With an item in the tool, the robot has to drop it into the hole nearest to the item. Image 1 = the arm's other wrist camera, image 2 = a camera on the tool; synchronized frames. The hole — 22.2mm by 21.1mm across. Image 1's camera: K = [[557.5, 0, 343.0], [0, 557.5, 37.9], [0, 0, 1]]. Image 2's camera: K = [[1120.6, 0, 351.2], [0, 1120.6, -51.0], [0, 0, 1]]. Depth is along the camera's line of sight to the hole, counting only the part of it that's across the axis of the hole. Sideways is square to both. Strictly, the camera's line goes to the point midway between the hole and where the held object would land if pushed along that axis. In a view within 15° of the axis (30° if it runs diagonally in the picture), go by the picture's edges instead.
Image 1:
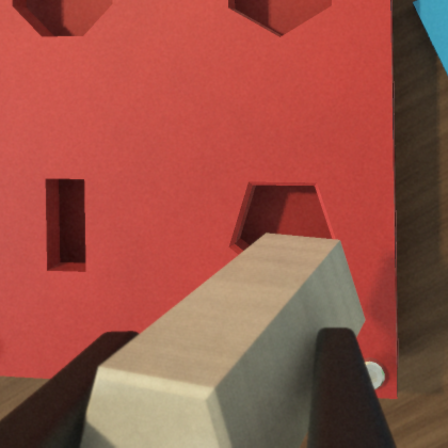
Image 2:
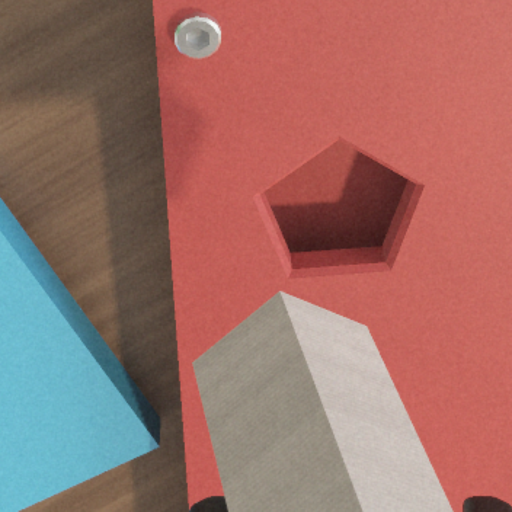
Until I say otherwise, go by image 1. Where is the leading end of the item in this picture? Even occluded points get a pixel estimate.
(304, 288)
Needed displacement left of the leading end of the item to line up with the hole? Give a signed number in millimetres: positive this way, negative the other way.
8.6
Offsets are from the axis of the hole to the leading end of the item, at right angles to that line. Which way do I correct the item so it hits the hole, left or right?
left
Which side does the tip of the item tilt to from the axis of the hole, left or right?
right
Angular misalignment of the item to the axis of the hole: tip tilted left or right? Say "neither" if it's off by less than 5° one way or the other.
right
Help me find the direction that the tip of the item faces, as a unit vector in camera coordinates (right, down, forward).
[0.29, 0.00, 0.96]
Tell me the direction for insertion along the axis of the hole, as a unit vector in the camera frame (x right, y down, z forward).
[0.12, 0.00, 0.99]
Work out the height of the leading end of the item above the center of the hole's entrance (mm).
28.1 mm
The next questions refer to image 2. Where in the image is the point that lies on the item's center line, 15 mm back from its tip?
(314, 459)
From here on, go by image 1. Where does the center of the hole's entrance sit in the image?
(283, 230)
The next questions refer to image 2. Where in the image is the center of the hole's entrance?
(339, 214)
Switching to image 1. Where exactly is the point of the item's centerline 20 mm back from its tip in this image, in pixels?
(249, 356)
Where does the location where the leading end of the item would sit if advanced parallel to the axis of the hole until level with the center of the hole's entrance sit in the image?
(329, 229)
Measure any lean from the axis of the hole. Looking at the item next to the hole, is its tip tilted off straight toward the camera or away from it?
Its tip is tilted off toward the camera.
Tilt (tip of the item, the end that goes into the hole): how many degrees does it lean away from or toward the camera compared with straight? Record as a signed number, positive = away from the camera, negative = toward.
-4.9°
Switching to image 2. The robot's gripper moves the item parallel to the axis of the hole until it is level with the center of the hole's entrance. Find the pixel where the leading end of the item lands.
(268, 221)
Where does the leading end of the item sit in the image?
(280, 362)
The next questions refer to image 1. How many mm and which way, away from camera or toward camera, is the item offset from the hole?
5.1 mm toward the camera.
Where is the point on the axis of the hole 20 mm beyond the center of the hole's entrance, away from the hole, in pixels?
(258, 268)
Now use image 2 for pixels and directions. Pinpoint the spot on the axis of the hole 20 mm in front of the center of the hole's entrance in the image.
(356, 308)
